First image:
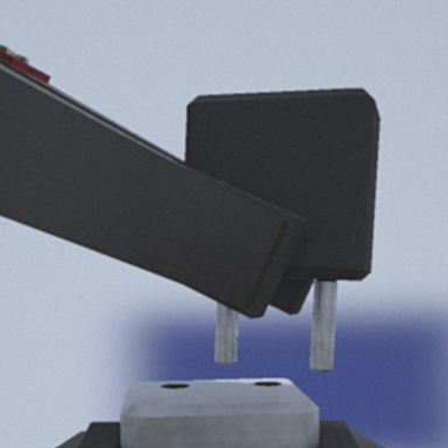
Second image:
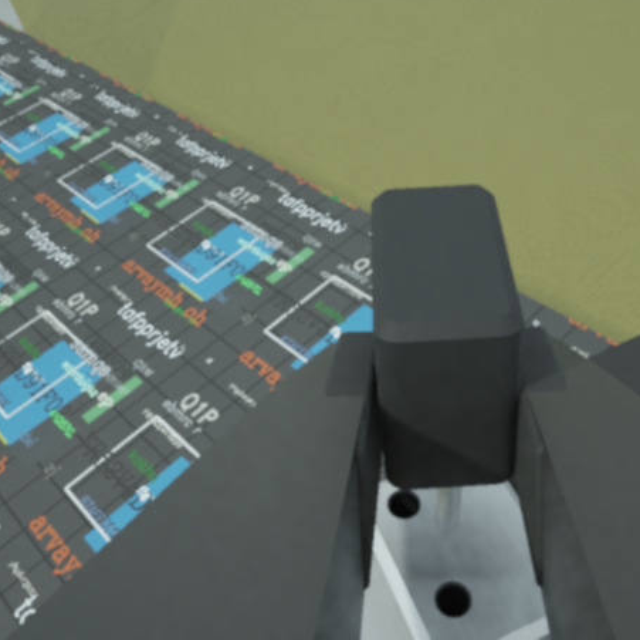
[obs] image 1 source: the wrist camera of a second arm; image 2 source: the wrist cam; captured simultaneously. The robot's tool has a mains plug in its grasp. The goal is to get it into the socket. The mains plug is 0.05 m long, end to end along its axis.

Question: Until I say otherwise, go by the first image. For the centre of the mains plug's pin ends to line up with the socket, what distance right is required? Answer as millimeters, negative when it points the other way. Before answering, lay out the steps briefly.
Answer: Tip at [272, 366], socket at [221, 384]
Gap along the axis ≈ 4.7 mm
Pushed straight in, it lands at [272, 390]
Its miss has a component of 50.6 px right
Scale that way ≈ 5.0 px/mm
Offset = 50.6 / 5.0 = 10.1 mm
=> -10.1
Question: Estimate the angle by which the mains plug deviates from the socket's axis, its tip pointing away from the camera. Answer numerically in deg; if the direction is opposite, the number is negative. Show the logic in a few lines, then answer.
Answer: If it were straight, the mains plug would be seen about 81° from end-on
It's seen about 84° from end-on
Its tail end leans 84 - 81 = 3° farther from the camera, so its tip points closer to the camera
=> -3
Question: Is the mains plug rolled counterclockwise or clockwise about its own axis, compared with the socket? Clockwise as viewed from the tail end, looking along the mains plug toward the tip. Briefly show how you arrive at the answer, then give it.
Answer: Across its tip, its midline runs from [215, 362] to [332, 371]
Matched to the socket, that would run from [212, 364] to [330, 368]
So it's rolled about 22° clockwise
=> Clockwise
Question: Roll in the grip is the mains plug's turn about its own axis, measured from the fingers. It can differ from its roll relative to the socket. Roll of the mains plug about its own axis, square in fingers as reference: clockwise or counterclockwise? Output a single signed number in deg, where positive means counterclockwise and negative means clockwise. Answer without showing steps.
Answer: 3
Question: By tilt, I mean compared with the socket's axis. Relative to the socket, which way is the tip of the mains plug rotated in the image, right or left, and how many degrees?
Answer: Left, 3 degrees
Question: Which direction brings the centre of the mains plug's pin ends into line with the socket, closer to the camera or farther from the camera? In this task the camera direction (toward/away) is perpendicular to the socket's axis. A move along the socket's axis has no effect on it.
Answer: Farther
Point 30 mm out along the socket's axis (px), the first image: [220, 237]
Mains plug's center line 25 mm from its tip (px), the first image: [278, 237]
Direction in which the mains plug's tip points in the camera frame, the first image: [-0.04, 1.00, 0.08]
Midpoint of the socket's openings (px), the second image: [427, 549]
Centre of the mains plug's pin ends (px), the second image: [444, 473]
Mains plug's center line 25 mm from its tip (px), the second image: [442, 372]
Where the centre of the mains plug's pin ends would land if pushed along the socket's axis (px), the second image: [442, 489]
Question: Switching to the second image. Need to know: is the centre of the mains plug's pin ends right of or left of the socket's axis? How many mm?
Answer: 2.0 mm right
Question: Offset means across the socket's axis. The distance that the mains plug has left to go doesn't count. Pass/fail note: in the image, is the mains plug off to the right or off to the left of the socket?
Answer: Off to the right
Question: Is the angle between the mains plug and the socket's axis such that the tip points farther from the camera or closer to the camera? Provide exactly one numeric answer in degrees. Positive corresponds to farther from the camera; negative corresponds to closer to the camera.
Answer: -2
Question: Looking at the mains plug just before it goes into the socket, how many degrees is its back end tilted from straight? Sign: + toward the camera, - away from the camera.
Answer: -2°
